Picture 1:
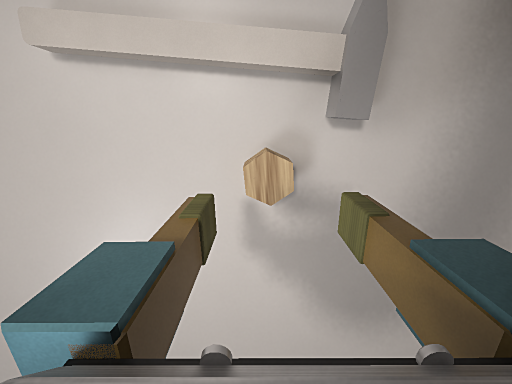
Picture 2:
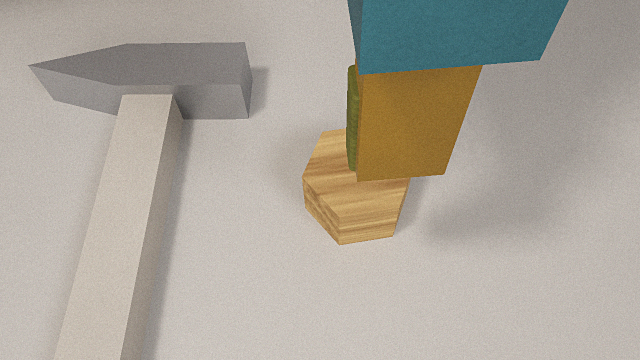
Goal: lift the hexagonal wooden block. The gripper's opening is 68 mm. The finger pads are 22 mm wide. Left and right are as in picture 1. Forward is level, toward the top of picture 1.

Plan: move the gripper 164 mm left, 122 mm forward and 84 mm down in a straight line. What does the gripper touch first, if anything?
The hammer
